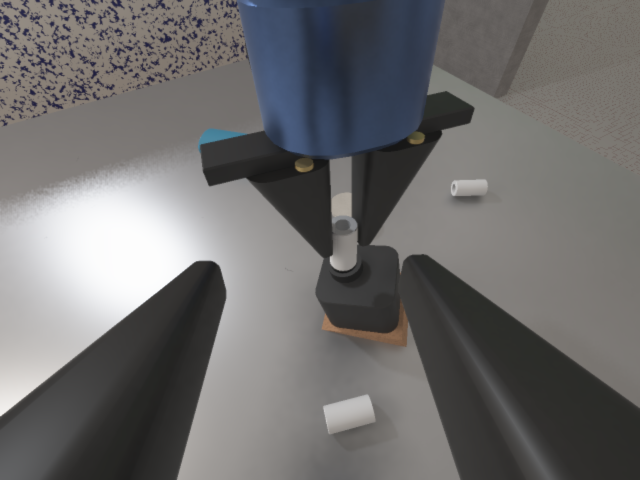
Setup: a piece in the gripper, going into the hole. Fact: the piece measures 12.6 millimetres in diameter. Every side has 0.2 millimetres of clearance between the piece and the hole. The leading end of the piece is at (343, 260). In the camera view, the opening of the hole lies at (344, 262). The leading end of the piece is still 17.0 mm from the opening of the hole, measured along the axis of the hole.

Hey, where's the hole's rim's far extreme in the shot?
(341, 253)

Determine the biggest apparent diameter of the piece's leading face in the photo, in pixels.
26

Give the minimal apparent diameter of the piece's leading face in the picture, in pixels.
20

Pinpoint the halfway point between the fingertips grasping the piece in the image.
(342, 242)

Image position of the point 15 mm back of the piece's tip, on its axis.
(342, 238)

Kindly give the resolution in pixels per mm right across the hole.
1.8

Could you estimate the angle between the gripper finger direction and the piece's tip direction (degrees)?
0

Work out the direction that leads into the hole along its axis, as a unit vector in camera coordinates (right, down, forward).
[0.25, 0.62, 0.75]

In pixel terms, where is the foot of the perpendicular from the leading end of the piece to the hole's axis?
(337, 243)

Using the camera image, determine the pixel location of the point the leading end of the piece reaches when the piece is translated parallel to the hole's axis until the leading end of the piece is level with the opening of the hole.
(349, 278)

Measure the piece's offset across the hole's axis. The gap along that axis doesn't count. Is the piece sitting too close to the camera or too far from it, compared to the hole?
Too close

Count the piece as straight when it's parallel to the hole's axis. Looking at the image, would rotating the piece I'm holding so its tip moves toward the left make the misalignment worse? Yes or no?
Yes

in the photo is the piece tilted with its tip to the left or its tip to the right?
left

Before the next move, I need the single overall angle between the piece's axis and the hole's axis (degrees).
11
